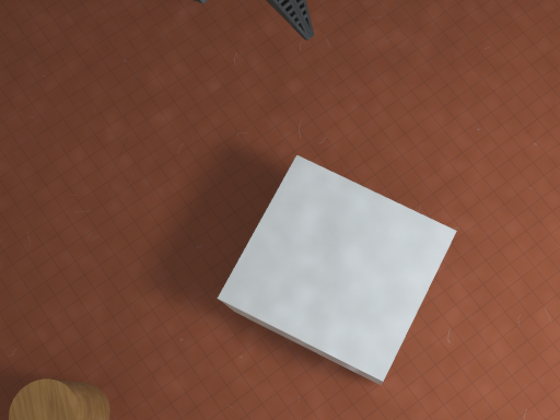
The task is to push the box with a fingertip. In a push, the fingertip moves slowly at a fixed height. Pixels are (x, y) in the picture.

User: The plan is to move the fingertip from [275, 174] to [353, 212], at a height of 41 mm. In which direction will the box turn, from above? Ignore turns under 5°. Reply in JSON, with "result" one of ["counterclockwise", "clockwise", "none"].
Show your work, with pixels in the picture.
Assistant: In the picture, it goes mostly right.
The center of mass is at [340, 273].
The push's line passes above the center of mass.
Pushing right, above the center of mass, turns it clockwise.
Answer: {"result": "clockwise"}
